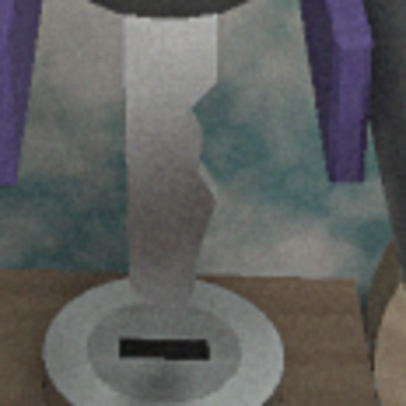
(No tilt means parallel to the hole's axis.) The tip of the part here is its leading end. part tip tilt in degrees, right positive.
3

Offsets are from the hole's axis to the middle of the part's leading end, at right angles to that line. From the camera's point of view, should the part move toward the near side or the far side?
Toward the near side.

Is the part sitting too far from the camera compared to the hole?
Yes

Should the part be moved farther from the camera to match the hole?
No
